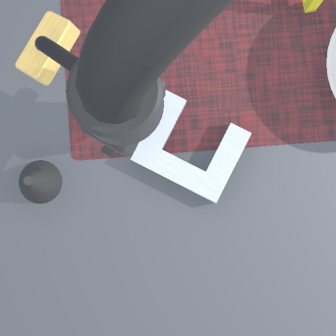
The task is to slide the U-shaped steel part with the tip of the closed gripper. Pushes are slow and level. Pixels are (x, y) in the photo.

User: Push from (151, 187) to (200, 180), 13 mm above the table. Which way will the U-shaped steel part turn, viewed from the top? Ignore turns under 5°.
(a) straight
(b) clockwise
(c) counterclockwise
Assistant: c
